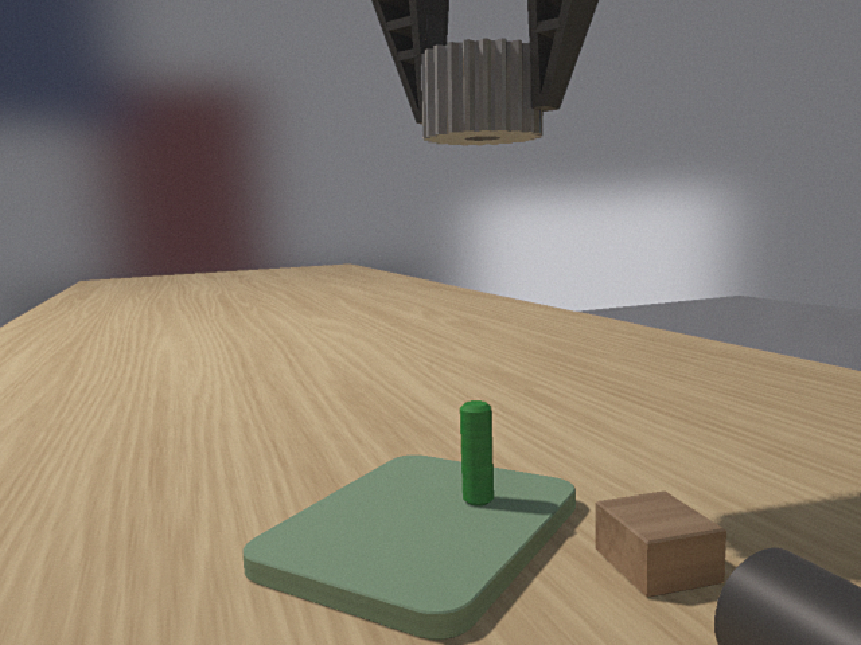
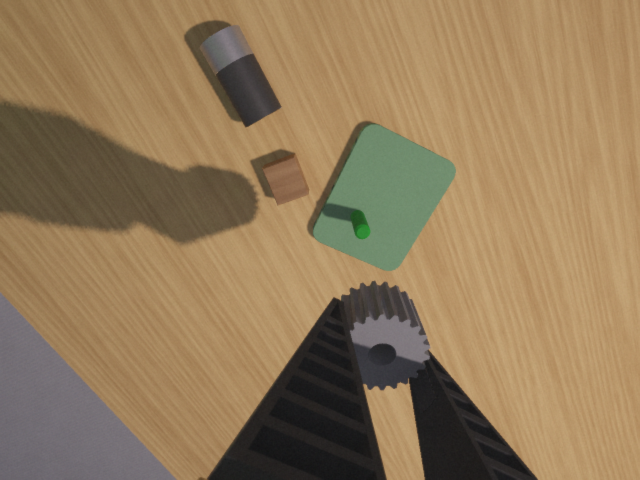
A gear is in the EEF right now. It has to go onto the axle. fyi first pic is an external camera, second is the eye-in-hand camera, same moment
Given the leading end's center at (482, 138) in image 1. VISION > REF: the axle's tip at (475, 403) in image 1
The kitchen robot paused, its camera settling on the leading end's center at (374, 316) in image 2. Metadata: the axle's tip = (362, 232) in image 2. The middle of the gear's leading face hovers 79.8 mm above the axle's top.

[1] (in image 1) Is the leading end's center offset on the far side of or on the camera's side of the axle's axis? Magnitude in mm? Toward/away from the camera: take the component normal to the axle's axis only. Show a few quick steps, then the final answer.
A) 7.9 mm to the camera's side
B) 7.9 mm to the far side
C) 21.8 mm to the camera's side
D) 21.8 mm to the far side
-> Image 1: leading end at (482, 138), axle at (475, 403)
Image 2: leading end at (374, 316), axle at (362, 232)
Let g be the gap along the axis, d the offset away from image 1's camera, and s the offset to the right in image 1
s ≈ 4.3 mm
In image 1 it looks 78.9 mm out along the axis: 0.96 g + 0.27 d = 78.9
In image 2 it looks 36.1 mm out along the axis: 0.38 g + 0.88 d - 0.28 s = 36.1
Solving: g = 80.0 mm, d = 7.9 mm
So: B

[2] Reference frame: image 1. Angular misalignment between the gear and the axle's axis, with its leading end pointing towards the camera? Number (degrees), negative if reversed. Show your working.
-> If it were straight, the gear would be seen about 96° from end-on
It's seen about 97° from end-on
Its rear end leans 97 - 96 = 1° away from the camera, so its leading end points towards the camera
So: +1

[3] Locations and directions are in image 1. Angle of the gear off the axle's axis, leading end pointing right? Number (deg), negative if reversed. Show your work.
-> Leading end at (482, 138)
20 mm back along its center line: (482, 68)
If it were straight, that would be at (480, 68)
The difference has a component of 1.4 px right
At about 3.41 px/mm, that's 1.4 / 3.41 = 0.4 mm
Its rear end leans asin(0.4 / 20) = 1° that way, so its leading end points left
So: -1

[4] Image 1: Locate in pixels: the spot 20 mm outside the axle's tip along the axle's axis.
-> (473, 339)

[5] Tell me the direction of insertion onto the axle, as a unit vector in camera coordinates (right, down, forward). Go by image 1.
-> [0.04, 0.98, 0.17]

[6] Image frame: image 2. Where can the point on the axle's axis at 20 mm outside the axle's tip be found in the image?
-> (366, 245)

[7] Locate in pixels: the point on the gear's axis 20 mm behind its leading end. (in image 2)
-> (380, 347)

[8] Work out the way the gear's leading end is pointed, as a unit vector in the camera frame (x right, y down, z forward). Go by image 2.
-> [0.01, -0.40, 0.92]

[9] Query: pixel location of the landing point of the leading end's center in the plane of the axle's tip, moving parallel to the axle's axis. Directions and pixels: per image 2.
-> (355, 244)

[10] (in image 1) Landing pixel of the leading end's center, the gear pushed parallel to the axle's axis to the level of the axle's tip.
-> (489, 396)
